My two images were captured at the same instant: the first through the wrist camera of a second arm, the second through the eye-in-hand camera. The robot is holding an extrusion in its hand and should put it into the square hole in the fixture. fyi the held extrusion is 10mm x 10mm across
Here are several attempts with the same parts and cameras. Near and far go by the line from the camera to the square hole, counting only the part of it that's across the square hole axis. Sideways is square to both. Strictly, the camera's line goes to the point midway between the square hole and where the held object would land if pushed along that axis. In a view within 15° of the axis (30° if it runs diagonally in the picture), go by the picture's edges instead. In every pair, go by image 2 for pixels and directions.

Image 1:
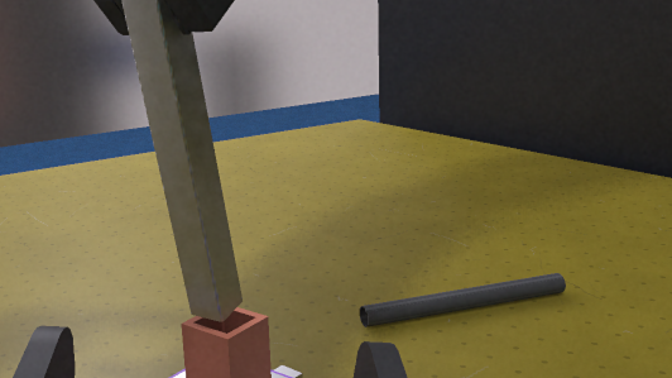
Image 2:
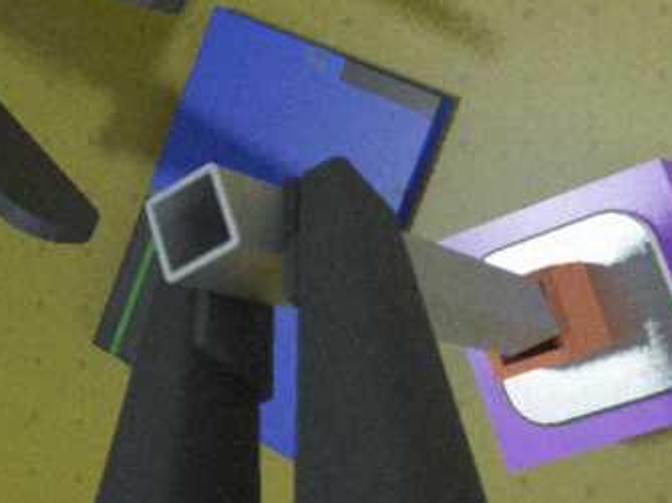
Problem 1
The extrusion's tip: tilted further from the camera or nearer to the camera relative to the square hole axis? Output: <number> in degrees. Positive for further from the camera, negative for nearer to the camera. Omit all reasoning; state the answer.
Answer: -3
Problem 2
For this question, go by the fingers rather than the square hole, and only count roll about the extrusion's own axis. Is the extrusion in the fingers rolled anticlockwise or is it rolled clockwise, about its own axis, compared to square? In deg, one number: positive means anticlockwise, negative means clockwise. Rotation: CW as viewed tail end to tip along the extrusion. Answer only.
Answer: 0
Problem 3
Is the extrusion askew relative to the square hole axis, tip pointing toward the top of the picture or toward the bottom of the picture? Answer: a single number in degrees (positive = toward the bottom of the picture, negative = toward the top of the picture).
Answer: 11
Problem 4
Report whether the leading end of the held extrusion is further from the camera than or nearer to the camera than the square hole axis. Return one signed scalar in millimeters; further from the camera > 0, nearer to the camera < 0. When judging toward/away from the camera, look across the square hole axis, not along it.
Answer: -1.5
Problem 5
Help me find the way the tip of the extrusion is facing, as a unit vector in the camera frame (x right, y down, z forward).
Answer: [0.55, 0.25, 0.80]

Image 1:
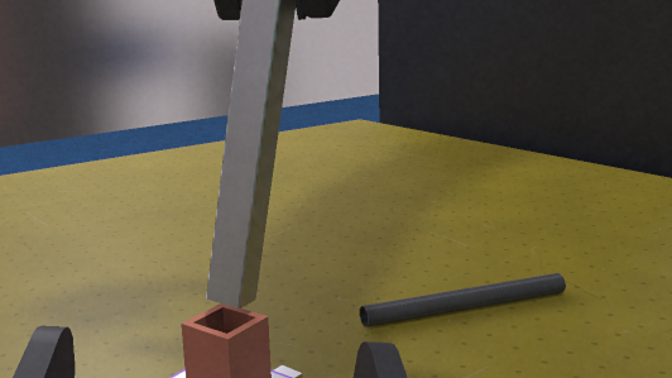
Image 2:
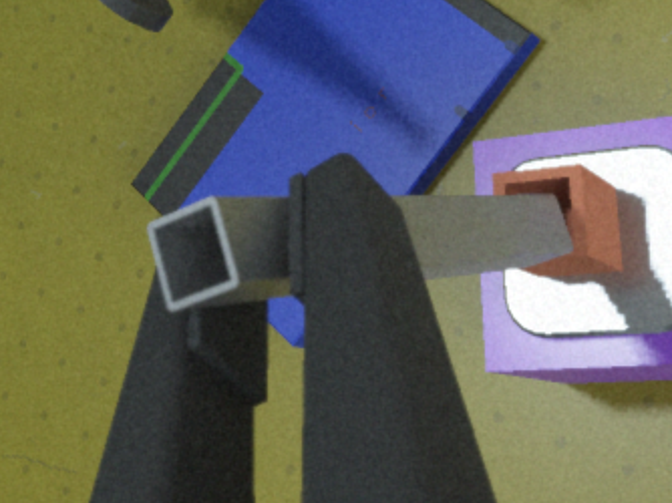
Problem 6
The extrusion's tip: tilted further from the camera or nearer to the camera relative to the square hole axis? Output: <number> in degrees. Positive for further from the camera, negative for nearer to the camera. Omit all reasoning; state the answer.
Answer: -1
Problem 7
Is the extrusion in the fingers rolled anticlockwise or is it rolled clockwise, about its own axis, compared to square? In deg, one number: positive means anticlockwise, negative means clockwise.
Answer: -8
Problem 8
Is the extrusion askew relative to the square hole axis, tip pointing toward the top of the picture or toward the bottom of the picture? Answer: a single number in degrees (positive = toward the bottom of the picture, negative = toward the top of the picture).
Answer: -11
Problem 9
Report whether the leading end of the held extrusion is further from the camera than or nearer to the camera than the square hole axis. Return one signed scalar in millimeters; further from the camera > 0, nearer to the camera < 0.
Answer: -2.7
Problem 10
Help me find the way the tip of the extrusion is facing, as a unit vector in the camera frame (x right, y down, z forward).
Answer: [0.58, 0.07, 0.82]

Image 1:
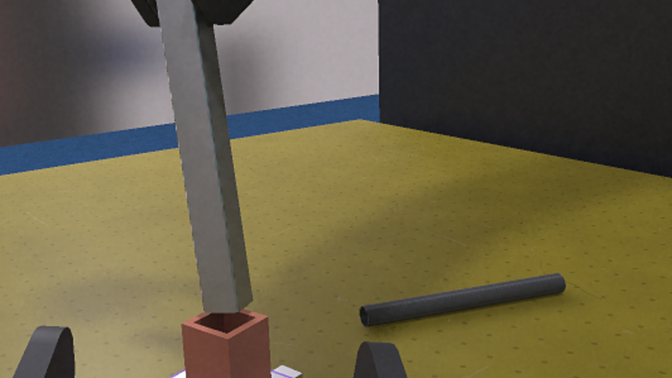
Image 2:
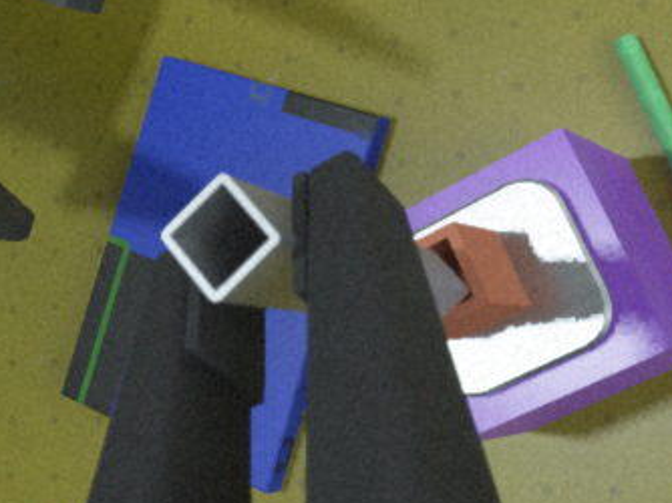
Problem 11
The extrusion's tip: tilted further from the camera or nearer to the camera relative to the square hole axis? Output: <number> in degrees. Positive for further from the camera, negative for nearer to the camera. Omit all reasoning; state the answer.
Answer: 8
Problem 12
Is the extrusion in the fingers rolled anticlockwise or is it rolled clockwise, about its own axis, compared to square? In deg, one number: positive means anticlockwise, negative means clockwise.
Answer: 18
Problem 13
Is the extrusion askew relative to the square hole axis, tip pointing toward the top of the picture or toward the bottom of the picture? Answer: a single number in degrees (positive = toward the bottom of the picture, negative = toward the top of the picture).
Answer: 2
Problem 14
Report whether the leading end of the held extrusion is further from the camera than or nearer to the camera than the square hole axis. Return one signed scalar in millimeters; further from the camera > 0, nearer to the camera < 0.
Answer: -0.9
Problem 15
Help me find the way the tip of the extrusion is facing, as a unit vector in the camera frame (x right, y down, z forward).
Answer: [0.36, 0.21, 0.91]

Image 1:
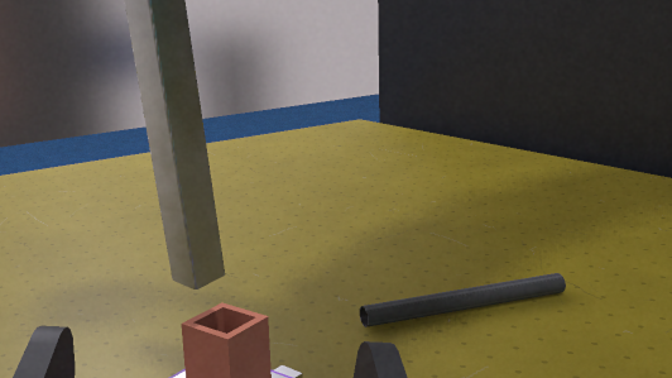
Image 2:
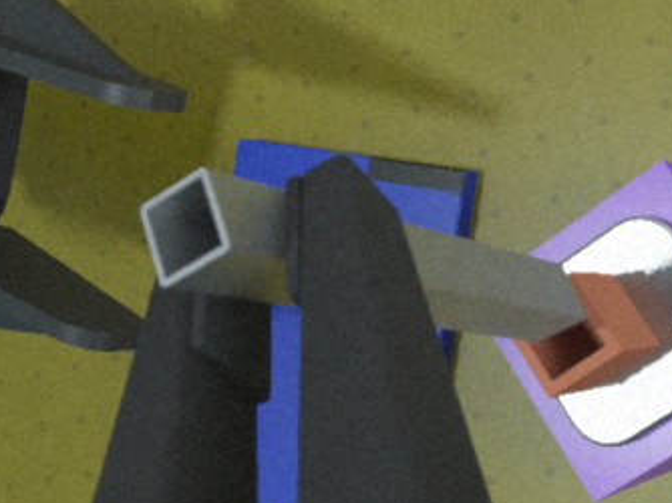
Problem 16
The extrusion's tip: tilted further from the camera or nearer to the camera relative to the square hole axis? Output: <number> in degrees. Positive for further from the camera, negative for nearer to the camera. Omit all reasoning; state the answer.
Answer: -3
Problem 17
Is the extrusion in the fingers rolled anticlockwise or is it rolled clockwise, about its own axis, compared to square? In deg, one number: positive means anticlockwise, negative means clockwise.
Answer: 0
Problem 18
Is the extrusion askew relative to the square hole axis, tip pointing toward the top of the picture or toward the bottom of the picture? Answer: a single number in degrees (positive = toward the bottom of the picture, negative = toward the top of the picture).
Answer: 5
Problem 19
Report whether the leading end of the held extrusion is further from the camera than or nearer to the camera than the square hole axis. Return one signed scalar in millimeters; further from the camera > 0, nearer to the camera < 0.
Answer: -2.7
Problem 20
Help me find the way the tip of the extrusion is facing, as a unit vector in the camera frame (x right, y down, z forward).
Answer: [0.59, 0.22, 0.77]

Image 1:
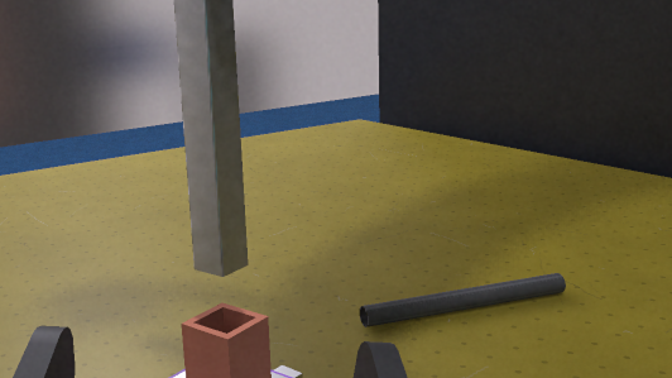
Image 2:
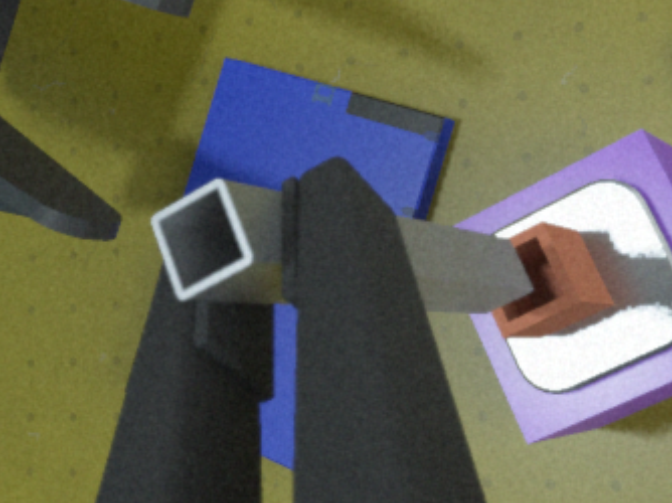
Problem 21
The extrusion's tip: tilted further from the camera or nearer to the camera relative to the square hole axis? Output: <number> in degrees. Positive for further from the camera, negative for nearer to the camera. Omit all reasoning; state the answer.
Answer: 0
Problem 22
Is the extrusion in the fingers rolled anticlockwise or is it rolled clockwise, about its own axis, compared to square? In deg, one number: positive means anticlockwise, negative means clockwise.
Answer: 0
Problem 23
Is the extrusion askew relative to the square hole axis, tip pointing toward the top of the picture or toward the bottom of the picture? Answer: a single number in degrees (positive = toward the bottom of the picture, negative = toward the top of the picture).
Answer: 0
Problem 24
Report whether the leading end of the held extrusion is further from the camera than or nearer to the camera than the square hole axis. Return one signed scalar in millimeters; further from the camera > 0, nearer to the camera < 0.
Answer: 0.0
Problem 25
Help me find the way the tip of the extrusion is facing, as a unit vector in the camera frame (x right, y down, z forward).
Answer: [0.50, 0.17, 0.85]

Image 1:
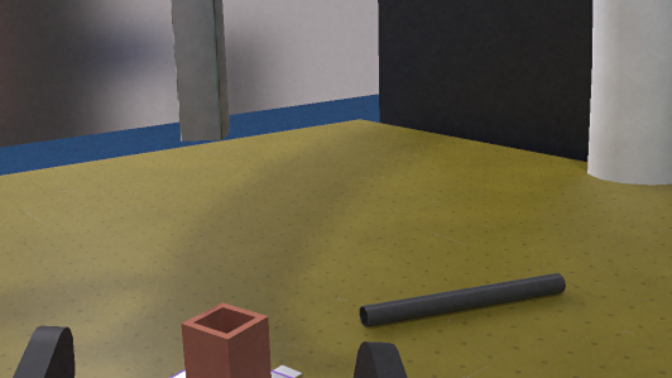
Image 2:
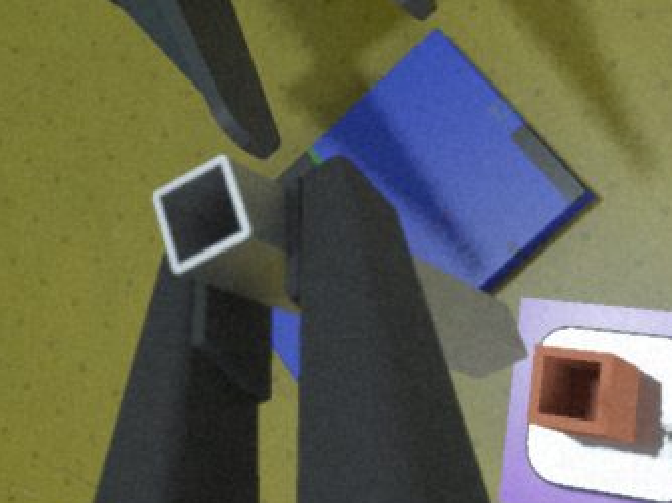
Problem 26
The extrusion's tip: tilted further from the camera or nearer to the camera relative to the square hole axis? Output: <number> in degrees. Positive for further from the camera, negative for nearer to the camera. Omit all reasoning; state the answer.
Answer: 0
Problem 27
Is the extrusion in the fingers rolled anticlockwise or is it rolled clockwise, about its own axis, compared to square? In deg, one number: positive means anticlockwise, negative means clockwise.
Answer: 0
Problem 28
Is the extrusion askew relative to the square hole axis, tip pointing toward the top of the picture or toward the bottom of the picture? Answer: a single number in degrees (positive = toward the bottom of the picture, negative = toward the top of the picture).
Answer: 0
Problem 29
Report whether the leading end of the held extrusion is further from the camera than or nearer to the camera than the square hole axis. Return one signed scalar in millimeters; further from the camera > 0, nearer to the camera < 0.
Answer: 0.8
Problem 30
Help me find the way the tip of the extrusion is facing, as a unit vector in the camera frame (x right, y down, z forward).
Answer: [0.48, 0.31, 0.82]
